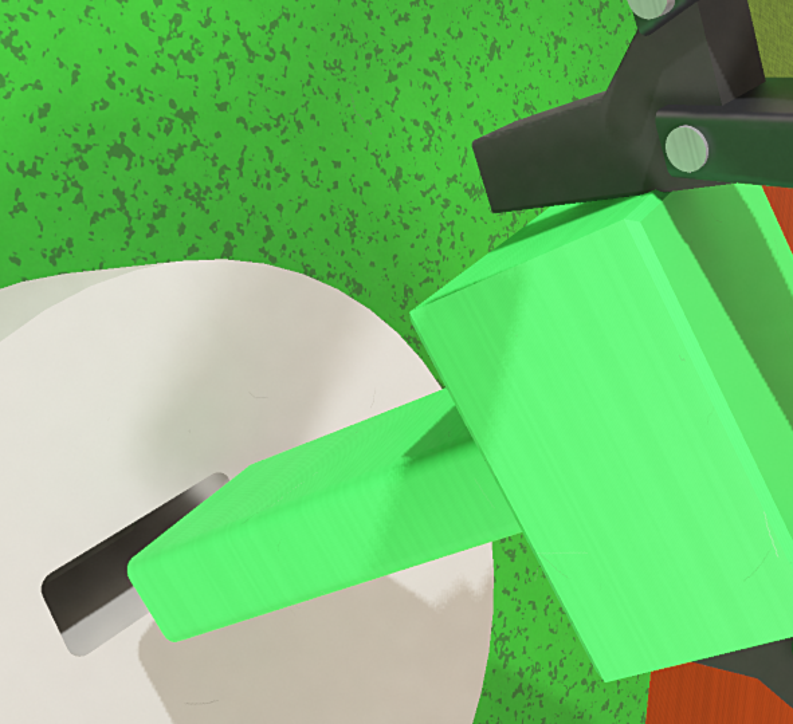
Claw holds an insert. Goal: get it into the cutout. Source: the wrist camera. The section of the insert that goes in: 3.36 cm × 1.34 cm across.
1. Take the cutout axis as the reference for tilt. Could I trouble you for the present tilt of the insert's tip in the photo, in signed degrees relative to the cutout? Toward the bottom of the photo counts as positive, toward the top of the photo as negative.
+21°
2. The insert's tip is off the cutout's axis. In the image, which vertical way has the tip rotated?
Down
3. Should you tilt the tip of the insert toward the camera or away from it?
away
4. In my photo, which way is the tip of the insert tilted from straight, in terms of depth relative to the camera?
Toward the camera
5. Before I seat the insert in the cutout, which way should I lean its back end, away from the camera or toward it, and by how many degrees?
Toward the camera, by 7 degrees.
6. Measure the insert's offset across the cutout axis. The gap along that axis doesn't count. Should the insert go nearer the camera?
Yes
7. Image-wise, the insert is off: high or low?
High
